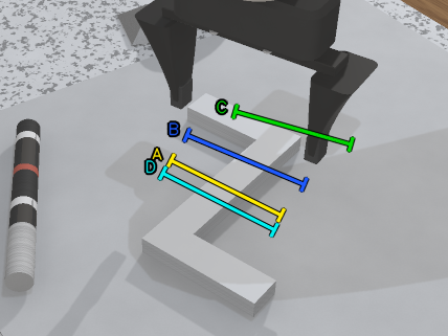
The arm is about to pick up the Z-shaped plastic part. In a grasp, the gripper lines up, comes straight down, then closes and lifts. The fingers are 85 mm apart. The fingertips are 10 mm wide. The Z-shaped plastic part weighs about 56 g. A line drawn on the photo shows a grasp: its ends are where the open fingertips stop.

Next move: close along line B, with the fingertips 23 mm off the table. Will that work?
No
